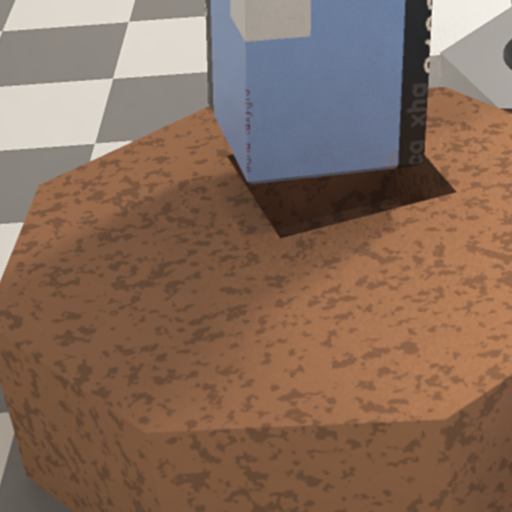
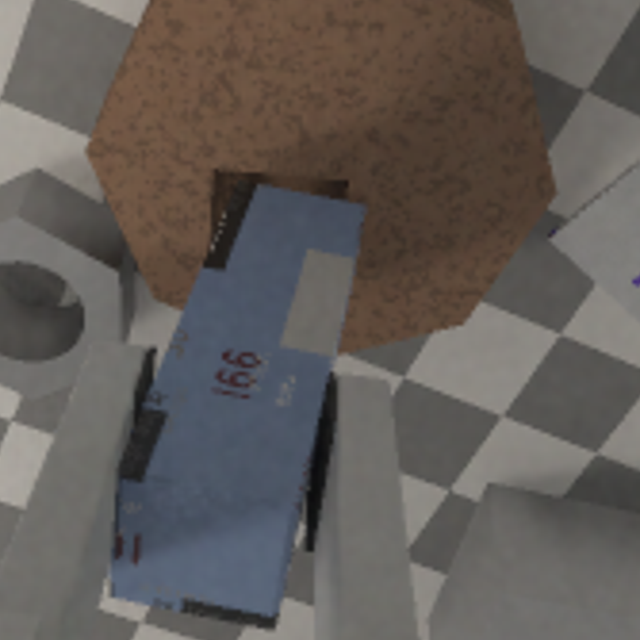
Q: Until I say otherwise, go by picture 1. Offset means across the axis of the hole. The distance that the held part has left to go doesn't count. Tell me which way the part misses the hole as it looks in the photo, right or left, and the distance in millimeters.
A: Left, 2.8 millimeters
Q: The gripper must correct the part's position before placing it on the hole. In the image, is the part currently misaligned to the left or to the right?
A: To the left
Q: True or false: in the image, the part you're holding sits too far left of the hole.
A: True
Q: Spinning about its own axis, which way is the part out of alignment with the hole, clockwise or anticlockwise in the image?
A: It's out clockwise.
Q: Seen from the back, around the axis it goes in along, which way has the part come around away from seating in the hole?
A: Clockwise
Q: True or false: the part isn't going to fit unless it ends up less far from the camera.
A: False
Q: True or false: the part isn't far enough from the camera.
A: True
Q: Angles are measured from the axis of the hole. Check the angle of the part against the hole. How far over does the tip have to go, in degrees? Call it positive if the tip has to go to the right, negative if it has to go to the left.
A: +7°
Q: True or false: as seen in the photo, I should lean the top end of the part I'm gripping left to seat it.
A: True
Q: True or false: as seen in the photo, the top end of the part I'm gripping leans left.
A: False
